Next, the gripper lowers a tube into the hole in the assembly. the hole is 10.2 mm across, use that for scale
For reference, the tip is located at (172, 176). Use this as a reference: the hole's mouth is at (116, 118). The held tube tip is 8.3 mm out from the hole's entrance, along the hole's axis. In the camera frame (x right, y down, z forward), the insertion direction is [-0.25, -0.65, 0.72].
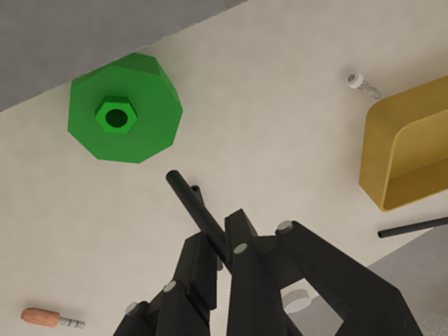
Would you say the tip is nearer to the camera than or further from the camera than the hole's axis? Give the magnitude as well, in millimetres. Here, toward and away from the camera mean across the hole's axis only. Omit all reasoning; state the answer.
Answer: 35 mm further

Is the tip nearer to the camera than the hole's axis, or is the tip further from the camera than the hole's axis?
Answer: further

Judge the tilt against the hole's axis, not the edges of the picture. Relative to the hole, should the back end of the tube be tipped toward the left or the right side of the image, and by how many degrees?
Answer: Toward the left side, 14.0 degrees

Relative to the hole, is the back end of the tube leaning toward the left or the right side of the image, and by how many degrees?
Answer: Toward the right side, 14.0 degrees

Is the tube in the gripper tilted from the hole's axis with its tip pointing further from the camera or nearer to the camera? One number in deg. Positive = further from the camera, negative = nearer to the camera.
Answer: 5.1

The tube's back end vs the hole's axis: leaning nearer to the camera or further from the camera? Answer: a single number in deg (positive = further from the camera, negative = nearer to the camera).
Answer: -5.1

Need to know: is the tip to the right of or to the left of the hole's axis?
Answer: right
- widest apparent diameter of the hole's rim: 22 px
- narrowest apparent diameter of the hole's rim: 18 px
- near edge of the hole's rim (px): (114, 109)
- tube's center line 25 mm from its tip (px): (192, 203)
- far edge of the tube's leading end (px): (173, 181)
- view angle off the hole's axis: 31.1°
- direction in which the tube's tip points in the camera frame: [-0.47, -0.52, 0.71]
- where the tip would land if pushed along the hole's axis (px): (170, 166)
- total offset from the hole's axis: 42 mm
